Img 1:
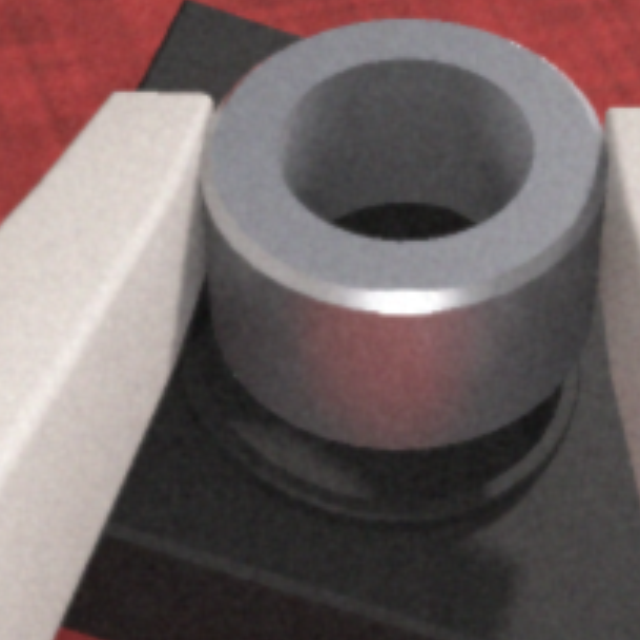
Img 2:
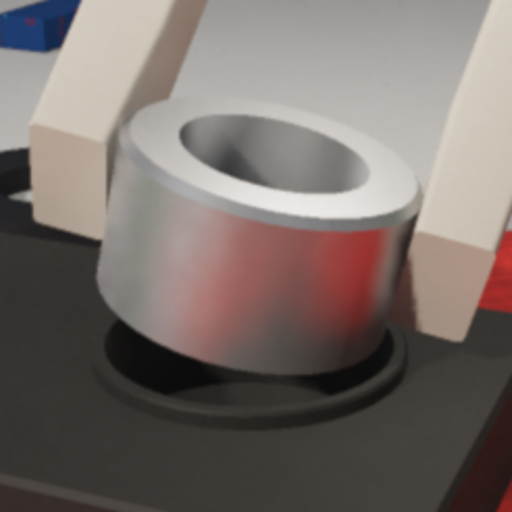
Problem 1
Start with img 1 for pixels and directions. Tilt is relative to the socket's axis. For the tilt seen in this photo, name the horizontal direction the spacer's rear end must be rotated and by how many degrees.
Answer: Right, 12.3°

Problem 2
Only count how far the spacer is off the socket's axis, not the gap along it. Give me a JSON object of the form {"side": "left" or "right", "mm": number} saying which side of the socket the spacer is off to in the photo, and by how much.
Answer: {"side": "right", "mm": 1}

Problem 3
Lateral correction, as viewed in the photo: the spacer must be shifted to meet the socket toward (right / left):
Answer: Left

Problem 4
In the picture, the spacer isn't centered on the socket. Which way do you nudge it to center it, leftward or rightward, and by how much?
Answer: Leftward, 1 mm

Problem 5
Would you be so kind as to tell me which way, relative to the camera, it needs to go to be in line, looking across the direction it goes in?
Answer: Toward the camera

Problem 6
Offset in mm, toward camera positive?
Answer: -1 mm

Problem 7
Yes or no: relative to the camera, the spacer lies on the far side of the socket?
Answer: Yes
